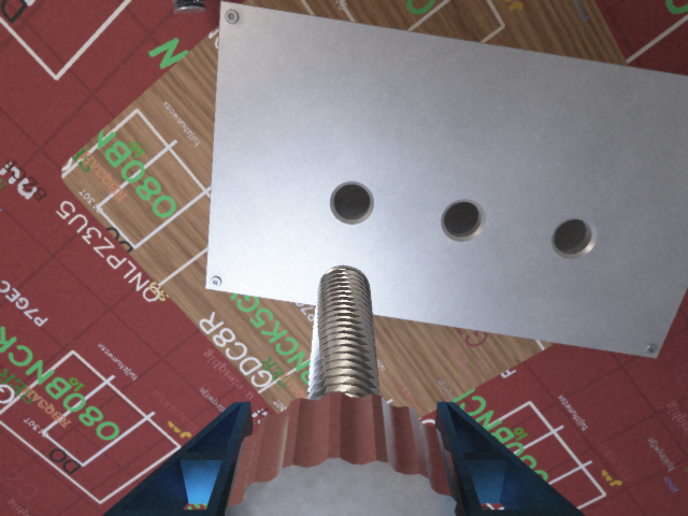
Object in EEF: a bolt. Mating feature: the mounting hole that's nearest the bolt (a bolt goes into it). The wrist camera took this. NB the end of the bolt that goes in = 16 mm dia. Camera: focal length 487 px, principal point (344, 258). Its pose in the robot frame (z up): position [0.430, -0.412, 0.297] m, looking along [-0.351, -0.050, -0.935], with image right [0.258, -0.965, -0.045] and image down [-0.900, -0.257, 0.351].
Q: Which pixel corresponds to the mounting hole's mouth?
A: (351, 203)
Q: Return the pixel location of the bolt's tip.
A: (344, 287)
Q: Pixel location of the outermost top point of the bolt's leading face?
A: (344, 265)
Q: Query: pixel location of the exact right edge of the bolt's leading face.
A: (368, 287)
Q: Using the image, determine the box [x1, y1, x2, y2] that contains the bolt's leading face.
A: [320, 265, 368, 307]
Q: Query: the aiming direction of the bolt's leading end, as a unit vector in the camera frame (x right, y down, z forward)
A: [0.00, -0.45, 0.90]
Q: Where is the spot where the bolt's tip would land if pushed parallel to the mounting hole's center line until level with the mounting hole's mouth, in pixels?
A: (352, 211)
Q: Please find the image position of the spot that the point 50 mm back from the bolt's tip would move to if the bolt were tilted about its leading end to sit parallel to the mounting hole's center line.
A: (333, 386)
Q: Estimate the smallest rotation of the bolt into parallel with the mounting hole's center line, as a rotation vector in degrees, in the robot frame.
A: [-4, 5, 0]
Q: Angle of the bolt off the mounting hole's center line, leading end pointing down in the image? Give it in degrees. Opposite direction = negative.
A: -6
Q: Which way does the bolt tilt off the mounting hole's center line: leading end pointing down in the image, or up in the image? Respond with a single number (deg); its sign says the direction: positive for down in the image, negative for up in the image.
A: -6
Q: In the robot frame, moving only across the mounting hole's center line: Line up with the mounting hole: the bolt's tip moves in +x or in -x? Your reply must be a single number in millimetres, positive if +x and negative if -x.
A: +3.7
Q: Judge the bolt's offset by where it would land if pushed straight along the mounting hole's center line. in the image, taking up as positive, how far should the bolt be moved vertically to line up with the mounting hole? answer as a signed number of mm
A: +3.9 mm
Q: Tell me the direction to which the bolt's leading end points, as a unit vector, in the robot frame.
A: [0.09, 0.07, -0.99]
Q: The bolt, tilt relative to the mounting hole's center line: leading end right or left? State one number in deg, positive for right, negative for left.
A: -3
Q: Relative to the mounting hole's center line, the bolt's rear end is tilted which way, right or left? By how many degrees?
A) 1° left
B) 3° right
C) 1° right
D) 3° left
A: B
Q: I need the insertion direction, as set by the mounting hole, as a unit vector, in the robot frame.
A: [0.00, 0.00, -1.00]
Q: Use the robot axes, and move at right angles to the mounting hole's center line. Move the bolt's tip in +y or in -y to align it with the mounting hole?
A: +y
